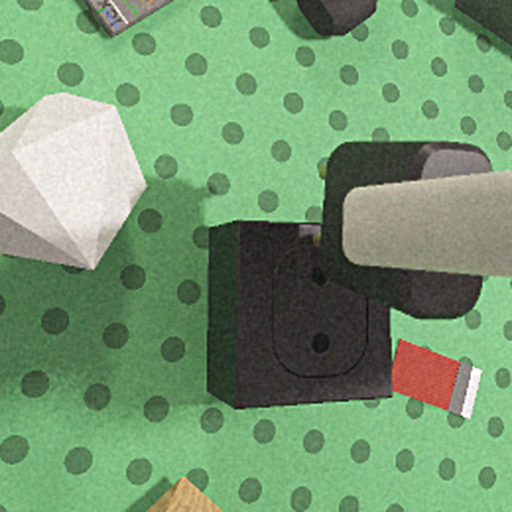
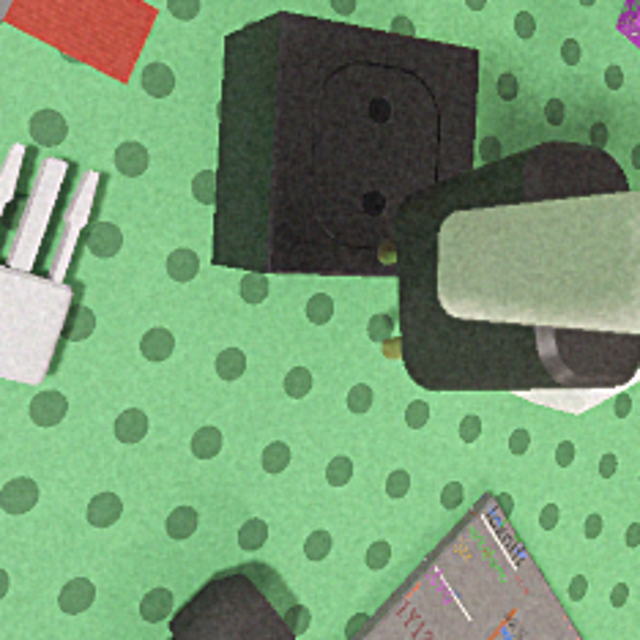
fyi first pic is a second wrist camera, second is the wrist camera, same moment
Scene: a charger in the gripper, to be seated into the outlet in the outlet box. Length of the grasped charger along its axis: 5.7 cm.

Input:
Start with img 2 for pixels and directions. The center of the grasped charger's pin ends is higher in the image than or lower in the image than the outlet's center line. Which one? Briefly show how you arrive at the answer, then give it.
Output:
Tip at (387, 300), outlet at (377, 156)
Gap along the axis ≈ 4.1 mm
Pushed straight in, it lands at (376, 298)
Its miss has a component of 142.0 px toward the bottom of the picture
Scale that way ≈ 4.9 px/mm
Offset = 142.0 / 4.9 = 29.0 mm
=> lower
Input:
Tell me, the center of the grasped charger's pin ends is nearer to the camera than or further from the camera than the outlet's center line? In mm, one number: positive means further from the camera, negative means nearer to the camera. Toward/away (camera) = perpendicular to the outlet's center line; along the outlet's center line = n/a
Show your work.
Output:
Img 2: tip at (387, 300), outlet at (377, 156)
Img 1: tip at (321, 206), outlet at (321, 309)
Let g be the gap along the axis, d the offset away from img 2's camera, and s the offset downward in img 2
s ≈ 29.0 mm
In img 2 it looks -0.6 mm out along the axis: 0.53 g + 0.83 d - 0.13 s = -0.6
In img 1 it looks -2.5 mm out along the axis: 0.44 g - 0.89 d - 0.11 s = -2.5
Solving: g = 4.1 mm, d = 1.2 mm
=> 1.2
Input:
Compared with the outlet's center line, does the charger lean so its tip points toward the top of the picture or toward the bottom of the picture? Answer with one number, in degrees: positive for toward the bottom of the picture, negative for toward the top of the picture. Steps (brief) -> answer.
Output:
Tip at (387, 300)
10 mm back along its center line: (414, 295)
If it were straight, that would be at (415, 306)
The difference has a component of 10.5 px toward the top of the picture
At about 5.26 px/mm, that's 10.5 / 5.26 = 2.0 mm
Its rear end leans asin(2.0 / 10) = 12° that way, so its tip points toward the bottom of the picture
=> 12
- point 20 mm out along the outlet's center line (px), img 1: (356, 313)
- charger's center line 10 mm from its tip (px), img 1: (338, 209)
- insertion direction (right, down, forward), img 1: [-0.35, 0.12, 0.93]
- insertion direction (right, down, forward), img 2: [-0.48, -0.03, 0.88]
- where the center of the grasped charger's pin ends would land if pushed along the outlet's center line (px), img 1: (315, 207)
